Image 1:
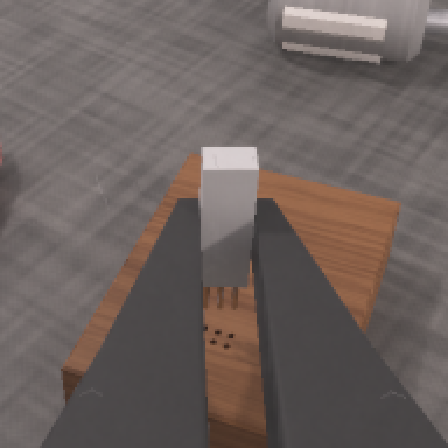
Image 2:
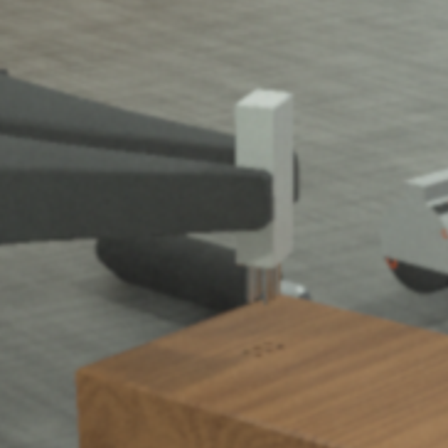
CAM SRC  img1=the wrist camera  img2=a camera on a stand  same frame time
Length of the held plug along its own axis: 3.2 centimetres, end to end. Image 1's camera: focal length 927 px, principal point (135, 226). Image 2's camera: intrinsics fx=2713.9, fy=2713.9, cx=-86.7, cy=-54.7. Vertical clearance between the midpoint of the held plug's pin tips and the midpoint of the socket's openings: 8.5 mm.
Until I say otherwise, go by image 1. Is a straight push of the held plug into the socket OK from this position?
No. Tilt the held plug's top 2.6 degrees toward the camera, pivoting on its tip. Roll it 21.3 degrees clockwise, as seen from its top. Move the held plug 0.8 mm toward the camera. Then push it straight in.
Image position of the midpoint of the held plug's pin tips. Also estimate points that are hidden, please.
(219, 302)
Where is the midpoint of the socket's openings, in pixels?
(215, 336)
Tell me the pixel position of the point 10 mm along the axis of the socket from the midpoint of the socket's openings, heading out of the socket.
(217, 299)
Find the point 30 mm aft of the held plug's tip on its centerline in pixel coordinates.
(229, 167)
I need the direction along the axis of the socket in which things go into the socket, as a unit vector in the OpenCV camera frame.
[0.03, 0.73, 0.68]
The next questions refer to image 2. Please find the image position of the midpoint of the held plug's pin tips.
(264, 298)
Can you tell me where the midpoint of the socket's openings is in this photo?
(263, 349)
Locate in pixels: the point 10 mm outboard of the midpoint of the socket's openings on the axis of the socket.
(260, 287)
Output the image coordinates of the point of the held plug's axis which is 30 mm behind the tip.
(264, 111)
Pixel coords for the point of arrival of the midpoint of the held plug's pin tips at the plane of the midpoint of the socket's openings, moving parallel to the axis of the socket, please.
(266, 350)
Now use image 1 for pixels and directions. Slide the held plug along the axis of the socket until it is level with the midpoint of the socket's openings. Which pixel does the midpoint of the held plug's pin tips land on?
(218, 333)
